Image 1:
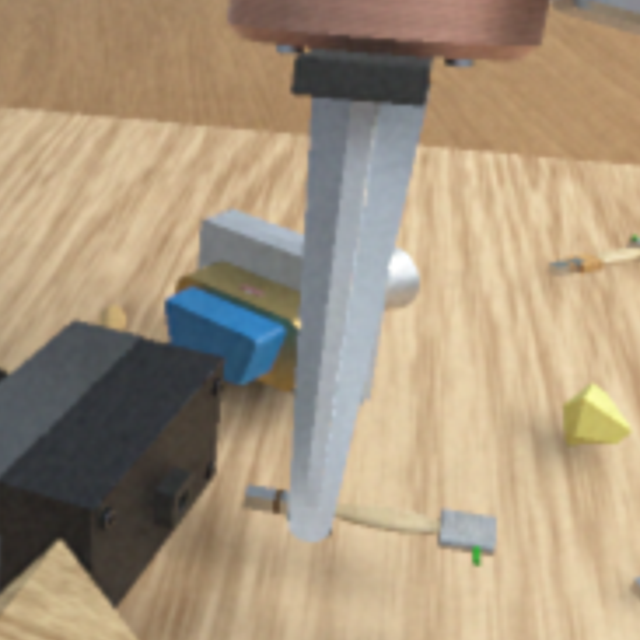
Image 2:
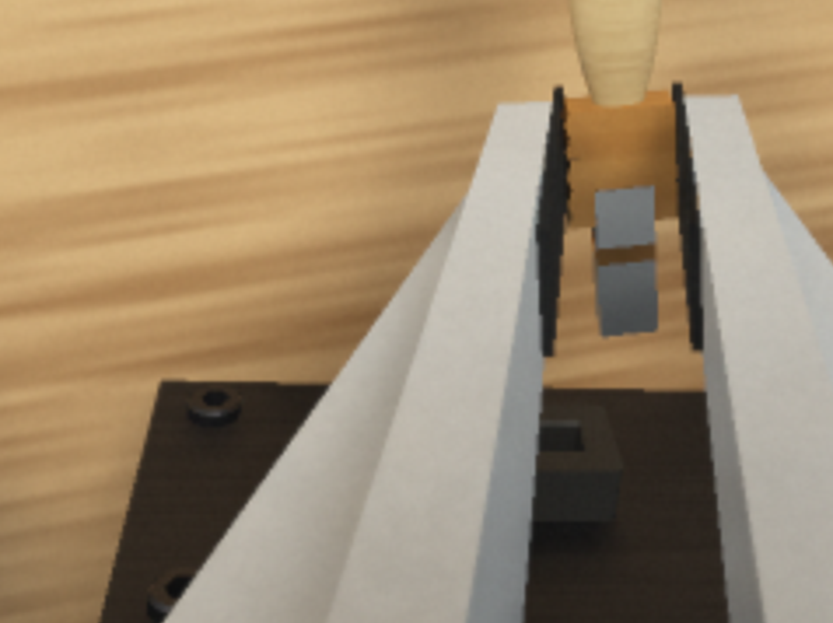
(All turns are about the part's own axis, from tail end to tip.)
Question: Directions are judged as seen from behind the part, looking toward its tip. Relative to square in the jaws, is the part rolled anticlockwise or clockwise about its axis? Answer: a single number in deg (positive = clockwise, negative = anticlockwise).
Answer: -8
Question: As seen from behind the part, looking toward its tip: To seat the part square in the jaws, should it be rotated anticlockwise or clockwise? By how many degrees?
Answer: clockwise, 8 deg
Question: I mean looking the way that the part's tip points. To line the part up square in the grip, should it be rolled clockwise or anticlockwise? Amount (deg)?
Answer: clockwise, 8 deg
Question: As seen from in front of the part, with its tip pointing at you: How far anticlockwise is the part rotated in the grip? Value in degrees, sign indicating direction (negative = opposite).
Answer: -8
